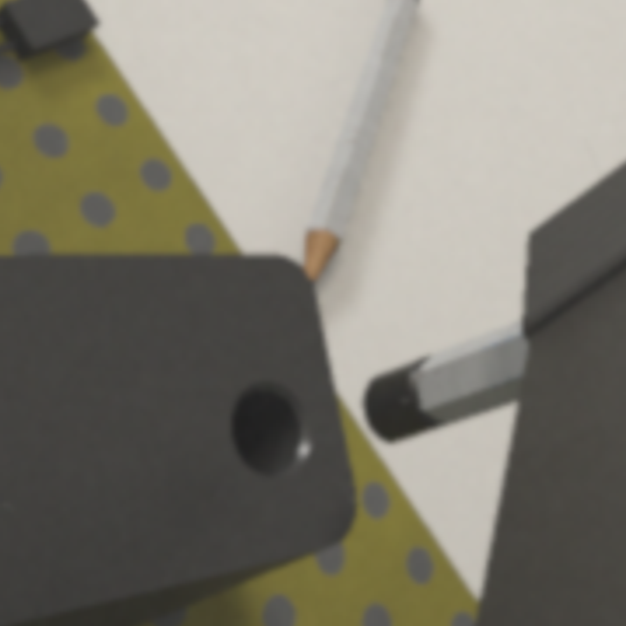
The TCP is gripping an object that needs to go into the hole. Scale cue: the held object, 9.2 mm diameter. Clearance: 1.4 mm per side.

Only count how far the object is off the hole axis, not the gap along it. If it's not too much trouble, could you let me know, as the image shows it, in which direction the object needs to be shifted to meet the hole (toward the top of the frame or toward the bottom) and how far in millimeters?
Toward the top of the frame, 4.4 mm

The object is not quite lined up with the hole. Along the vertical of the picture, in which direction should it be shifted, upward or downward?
Upward

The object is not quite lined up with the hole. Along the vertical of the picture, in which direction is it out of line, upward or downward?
Downward

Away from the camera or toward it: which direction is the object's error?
Away from the camera.

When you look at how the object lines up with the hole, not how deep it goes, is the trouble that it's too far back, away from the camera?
Yes

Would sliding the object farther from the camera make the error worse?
Yes

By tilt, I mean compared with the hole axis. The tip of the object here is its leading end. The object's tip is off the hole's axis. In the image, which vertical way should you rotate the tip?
Down

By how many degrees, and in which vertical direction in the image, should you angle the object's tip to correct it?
4° down

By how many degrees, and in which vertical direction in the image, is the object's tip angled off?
4° up
